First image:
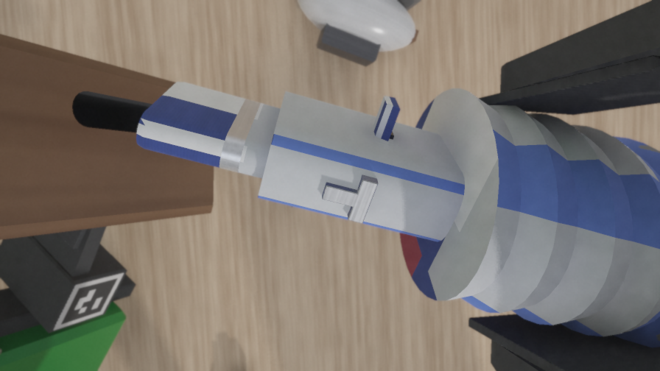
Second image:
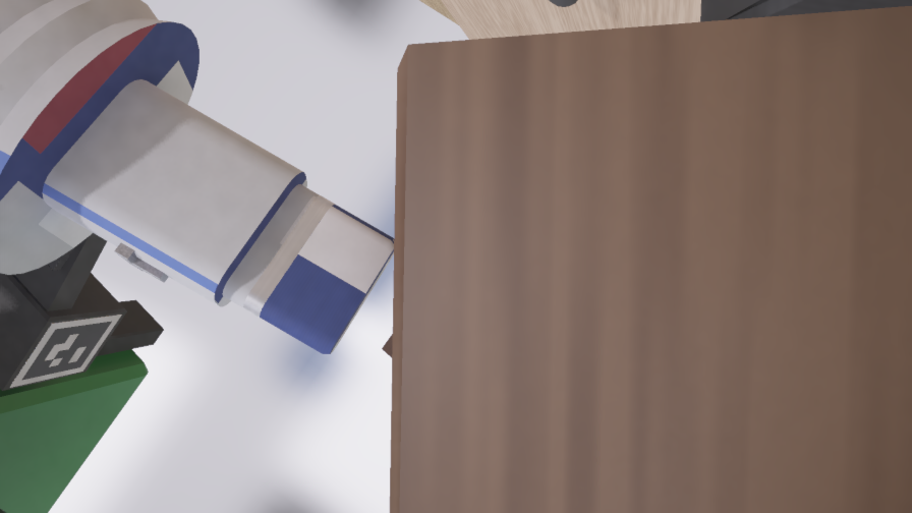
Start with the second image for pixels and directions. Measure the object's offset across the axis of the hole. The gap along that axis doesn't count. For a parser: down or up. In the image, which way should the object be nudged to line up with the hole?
up

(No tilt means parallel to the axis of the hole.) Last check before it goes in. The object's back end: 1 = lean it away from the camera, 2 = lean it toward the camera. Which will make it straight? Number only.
1

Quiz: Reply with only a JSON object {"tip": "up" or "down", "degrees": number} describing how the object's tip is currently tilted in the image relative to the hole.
{"tip": "down", "degrees": 28}

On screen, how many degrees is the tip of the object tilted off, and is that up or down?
28°, down

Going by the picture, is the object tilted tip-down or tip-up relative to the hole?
tip-down
